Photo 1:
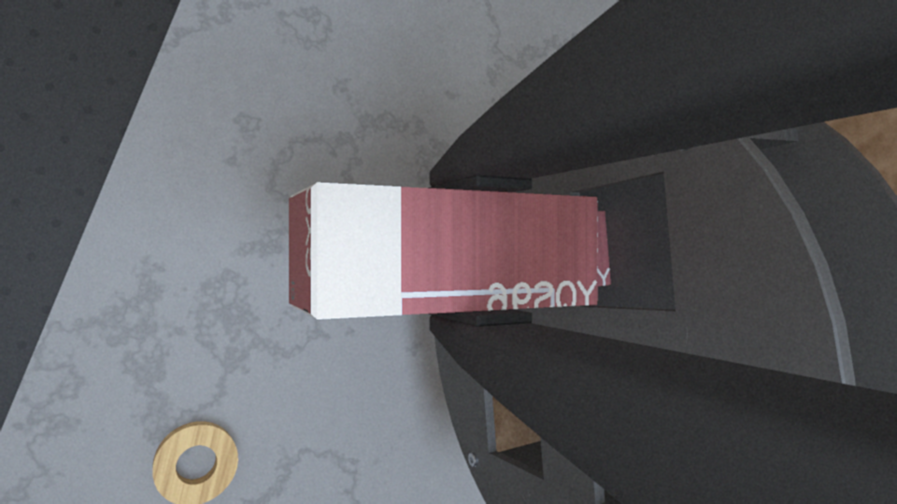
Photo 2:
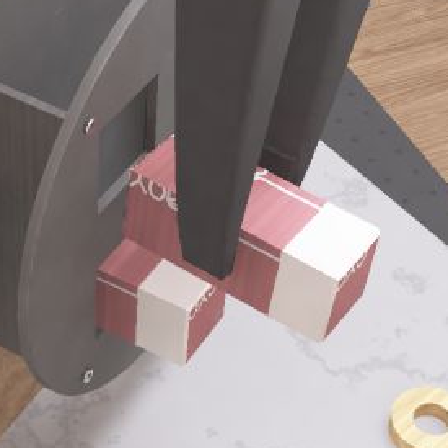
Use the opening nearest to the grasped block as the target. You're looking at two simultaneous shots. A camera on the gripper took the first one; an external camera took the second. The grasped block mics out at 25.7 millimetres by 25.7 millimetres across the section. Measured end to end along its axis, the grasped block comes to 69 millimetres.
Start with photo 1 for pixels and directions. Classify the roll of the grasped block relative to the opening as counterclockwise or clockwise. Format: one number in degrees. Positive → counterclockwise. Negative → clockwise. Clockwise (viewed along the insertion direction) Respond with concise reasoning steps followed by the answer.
Across its leading end, its midline runs from (566, 296) to (566, 205)
Matched to the opening, that would run from (567, 296) to (564, 205)
So it's rolled about 3° clockwise
So: -3
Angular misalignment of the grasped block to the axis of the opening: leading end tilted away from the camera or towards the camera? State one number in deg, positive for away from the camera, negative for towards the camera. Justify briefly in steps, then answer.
Leading end at (566, 250)
50 mm back along its center line: (383, 250)
If it were straight, that would be at (387, 263)
The difference has a component of 3.7 px away from the camera
At about 1.71 px/mm, that's 3.7 / 1.71 = 2.2 mm
Its back end leans asin(2.2 / 50) = 3° that way, so its leading end points towards the camera
So: -3
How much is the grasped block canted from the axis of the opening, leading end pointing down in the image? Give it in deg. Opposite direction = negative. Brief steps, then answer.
Leading end at (566, 250)
50 mm back along its center line: (383, 250)
If it were straight, that would be at (387, 263)
The difference has a component of 13.2 px up in the image
At about 4.54 px/mm, that's 13.2 / 4.54 = 2.9 mm
Its back end leans asin(2.9 / 50) = 3° that way, so its leading end points down in the image
So: 3
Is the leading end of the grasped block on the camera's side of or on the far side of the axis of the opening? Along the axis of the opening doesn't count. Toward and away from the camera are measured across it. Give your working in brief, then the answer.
Photo 1: leading end at (566, 250), opening at (617, 245)
Photo 2: leading end at (149, 180), opening at (128, 144)
Let g be the gap along the axis, d the offset away from photo 1's camera, and s the offset downward in photo 1
s ≈ 0.4 mm
In photo 1 it looks 12.8 mm out along the axis: 0.7 g + 0.71 d = 12.8
In photo 2 it looks 7.1 mm across the axis (down is positive): 0.71 d - 0.7 s = 7.1
Solving: g = 7.7 mm, d = 10.4 mm
So: Far side
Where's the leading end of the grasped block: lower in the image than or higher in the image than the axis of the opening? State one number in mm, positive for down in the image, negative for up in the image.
0.4
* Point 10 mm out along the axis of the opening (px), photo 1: (587, 247)
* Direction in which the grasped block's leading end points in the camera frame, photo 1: [0.90, 0.00, 0.43]
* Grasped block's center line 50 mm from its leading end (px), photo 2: (295, 257)
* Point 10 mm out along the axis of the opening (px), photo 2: (157, 156)
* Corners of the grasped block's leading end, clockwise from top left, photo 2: (130, 169), (177, 129), (168, 190), (122, 231)
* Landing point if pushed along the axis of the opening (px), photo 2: (127, 170)
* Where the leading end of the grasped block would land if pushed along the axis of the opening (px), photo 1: (588, 249)
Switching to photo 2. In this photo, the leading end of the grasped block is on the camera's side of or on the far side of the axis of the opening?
Far side
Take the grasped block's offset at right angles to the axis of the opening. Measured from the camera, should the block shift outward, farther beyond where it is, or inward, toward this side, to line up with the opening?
Inward
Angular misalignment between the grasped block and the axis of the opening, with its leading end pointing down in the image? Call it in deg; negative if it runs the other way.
-4
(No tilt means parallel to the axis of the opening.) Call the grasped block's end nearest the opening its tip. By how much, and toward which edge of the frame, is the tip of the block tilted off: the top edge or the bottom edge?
4° toward the top edge
